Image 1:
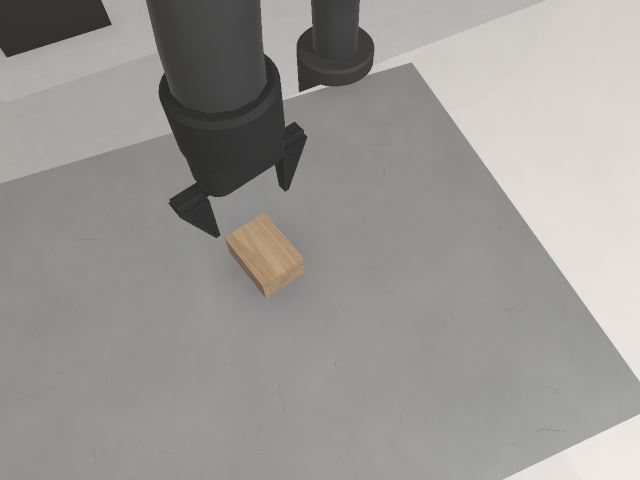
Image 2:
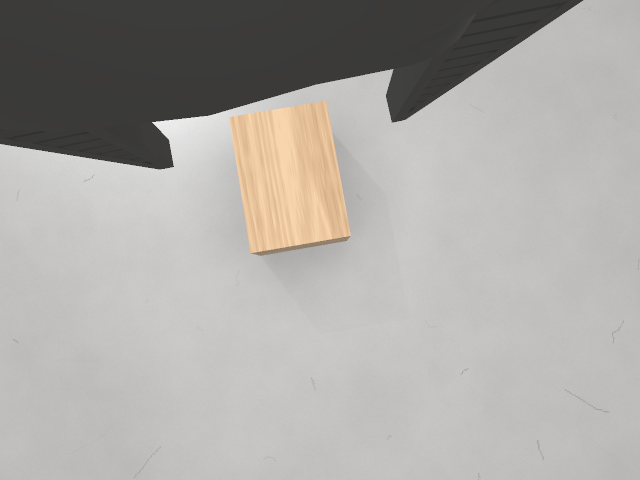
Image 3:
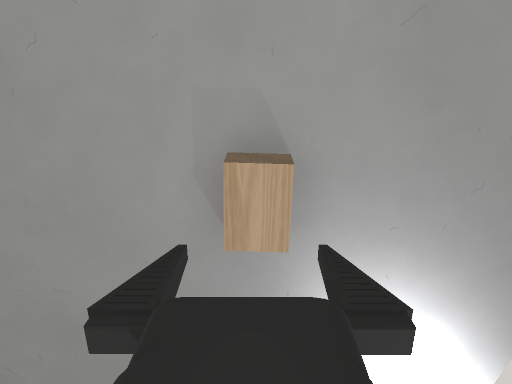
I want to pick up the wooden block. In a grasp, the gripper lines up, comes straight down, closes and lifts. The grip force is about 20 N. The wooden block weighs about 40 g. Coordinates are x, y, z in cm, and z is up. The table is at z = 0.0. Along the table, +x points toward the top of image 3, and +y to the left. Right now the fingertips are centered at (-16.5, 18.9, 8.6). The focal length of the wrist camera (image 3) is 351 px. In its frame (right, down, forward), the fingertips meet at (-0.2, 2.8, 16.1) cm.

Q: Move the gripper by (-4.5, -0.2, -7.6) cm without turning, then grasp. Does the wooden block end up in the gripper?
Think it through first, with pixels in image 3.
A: Open fingertips: (214, 256) and (299, 256)
Their height above the table: 1.0 cm
Way in: clear.
Between the pads: nothing. They close 0.9 cm to the side of it.
Answer: No.

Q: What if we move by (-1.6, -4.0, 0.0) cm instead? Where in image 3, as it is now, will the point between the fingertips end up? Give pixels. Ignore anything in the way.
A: (337, 281)

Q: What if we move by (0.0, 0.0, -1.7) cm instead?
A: (253, 235)

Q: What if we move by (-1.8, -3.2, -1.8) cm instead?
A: (314, 267)

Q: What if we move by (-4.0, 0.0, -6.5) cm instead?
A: (254, 257)

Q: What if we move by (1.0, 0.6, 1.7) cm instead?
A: (237, 251)

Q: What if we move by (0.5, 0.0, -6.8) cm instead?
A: (254, 193)

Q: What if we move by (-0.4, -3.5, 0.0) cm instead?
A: (329, 259)

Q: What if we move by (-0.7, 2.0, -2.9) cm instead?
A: (216, 236)
